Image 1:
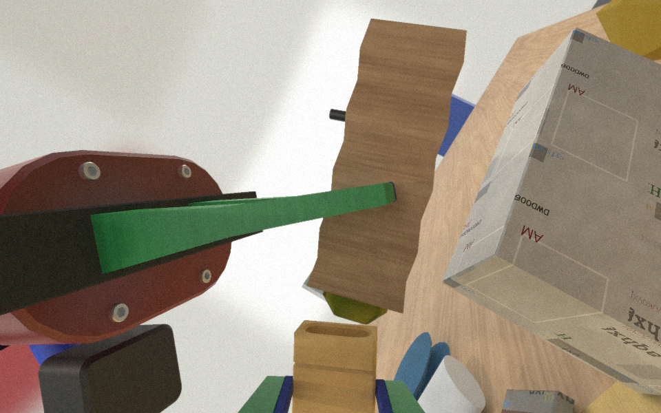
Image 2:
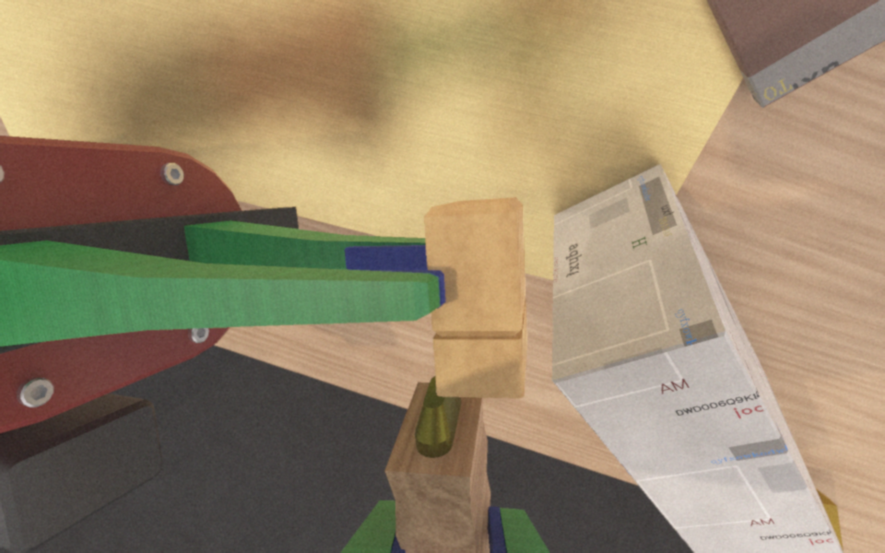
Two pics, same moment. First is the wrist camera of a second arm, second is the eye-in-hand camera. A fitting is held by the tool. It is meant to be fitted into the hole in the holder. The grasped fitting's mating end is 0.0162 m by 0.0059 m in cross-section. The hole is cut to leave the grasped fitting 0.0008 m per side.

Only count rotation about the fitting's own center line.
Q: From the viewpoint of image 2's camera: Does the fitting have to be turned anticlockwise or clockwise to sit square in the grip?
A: Anticlockwise

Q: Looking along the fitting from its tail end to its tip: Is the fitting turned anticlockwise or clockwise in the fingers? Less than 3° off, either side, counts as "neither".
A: Anticlockwise
